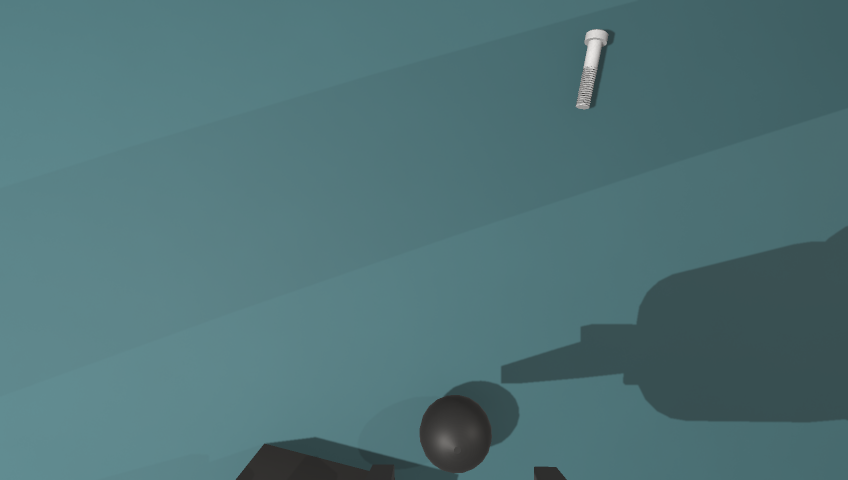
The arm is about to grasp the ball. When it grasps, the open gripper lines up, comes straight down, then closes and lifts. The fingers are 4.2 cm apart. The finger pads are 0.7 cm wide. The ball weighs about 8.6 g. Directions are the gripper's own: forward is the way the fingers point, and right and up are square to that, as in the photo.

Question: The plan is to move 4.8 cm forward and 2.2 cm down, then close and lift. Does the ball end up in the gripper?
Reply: No.

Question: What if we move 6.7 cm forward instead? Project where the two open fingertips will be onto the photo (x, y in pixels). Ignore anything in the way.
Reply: (406, 394) and (500, 395)

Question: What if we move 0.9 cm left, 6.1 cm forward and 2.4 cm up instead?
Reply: (386, 344) and (482, 344)

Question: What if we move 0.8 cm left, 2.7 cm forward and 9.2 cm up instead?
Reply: (379, 180) and (497, 180)

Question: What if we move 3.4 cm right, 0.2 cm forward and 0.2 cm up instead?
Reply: (505, 465) and (645, 467)

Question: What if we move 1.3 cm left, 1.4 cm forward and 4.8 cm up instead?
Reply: (359, 306) and (486, 307)
